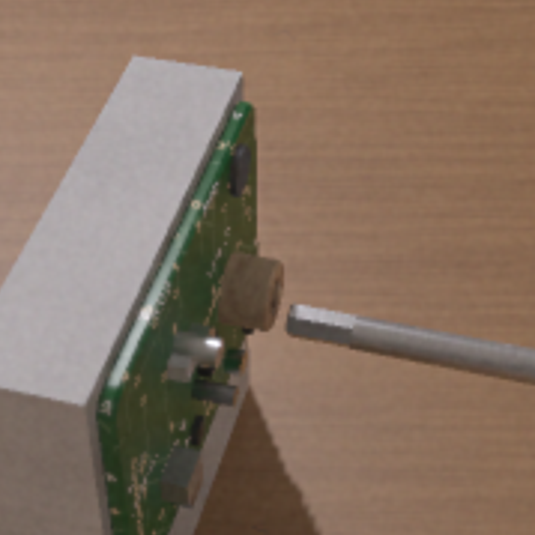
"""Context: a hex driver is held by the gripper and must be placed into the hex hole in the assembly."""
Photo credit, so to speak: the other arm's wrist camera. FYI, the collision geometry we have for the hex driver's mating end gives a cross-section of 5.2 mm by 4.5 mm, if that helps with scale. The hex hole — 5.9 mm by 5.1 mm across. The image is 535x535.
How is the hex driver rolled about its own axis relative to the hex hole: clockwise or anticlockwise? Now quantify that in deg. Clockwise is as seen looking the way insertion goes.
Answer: Can't tell exactly from this view: somewhere between 18° clockwise and 23° anticlockwise. I'd look again from closer, or from another side.

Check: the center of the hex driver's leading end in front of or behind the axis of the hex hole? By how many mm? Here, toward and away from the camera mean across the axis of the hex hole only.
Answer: Can't tell exactly from this view: probably between 2.0 mm in front and 9.0 mm behind. A closer look or another angle would help.
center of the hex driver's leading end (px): [288, 319]
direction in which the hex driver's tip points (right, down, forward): [-0.95, -0.18, 0.25]
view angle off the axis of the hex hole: 79°
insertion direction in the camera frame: [-0.95, -0.18, 0.26]
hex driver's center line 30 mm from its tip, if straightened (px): [489, 358]
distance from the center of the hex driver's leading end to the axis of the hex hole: 3.9 mm
